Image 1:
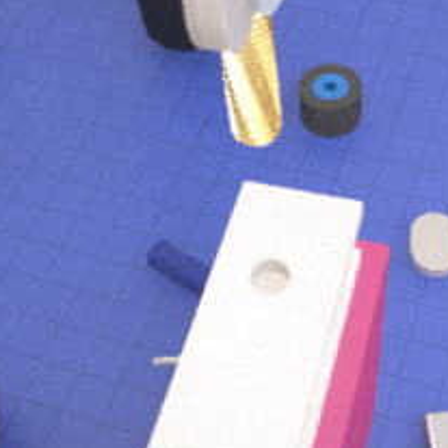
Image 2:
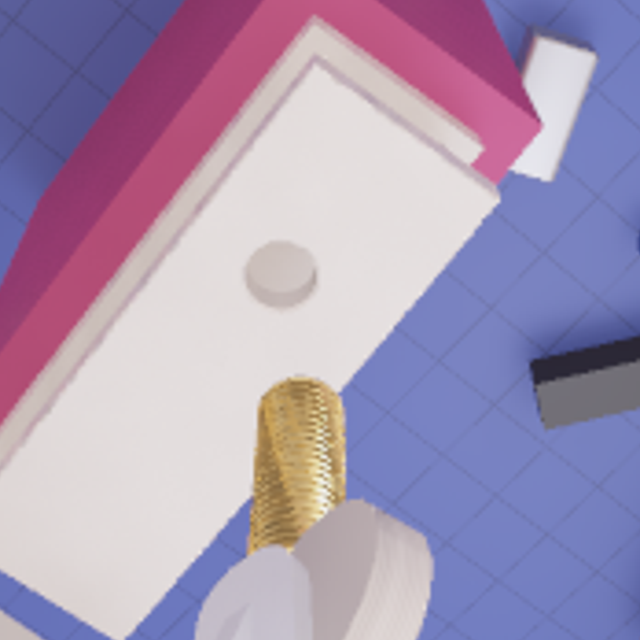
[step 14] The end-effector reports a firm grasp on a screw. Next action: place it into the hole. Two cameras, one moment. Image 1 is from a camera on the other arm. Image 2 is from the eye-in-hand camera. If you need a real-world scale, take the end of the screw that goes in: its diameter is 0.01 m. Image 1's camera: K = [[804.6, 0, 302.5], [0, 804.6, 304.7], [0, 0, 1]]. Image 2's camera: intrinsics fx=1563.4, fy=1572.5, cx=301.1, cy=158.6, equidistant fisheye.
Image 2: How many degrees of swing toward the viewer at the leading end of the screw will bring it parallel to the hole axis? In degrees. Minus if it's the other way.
-4
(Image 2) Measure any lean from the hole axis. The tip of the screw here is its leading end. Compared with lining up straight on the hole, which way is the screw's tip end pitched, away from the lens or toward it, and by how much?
Toward the lens, 4°
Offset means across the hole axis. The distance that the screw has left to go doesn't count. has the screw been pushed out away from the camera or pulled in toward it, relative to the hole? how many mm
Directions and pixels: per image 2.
pulled in toward the camera, 4.4 mm
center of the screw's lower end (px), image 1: (257, 128)
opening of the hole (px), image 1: (269, 275)
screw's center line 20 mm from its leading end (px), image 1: (248, 57)
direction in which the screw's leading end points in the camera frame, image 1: [0.03, 0.44, 0.90]
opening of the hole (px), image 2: (280, 276)
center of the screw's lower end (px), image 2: (301, 411)
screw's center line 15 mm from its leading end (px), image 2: (299, 486)
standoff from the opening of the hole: 48.8 mm
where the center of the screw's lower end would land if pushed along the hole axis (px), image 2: (301, 248)
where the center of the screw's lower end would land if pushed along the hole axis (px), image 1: (274, 258)
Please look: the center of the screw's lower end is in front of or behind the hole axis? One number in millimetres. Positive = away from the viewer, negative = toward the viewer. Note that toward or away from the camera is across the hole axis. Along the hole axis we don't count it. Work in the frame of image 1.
+4.9
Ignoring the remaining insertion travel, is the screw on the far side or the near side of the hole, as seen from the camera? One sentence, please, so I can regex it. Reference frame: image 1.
It is on the far side.
